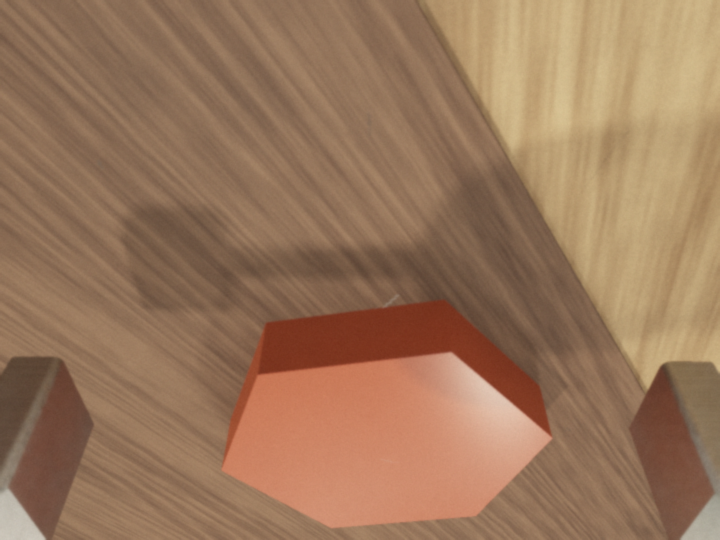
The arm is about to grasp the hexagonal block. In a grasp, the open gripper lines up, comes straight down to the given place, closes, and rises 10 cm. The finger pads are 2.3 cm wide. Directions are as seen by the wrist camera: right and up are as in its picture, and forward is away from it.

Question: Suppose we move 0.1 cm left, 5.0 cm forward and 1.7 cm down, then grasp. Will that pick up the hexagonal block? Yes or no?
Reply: Yes

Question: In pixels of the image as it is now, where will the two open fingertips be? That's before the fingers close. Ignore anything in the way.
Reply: (156, 421) and (559, 424)

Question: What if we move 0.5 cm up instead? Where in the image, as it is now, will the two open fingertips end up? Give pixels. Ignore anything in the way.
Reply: (79, 369) and (643, 373)

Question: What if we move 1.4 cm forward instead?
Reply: (107, 382) and (615, 385)

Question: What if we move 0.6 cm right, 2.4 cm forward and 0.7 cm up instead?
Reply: (149, 343) and (622, 346)

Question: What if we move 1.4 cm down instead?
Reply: (78, 468) and (642, 473)
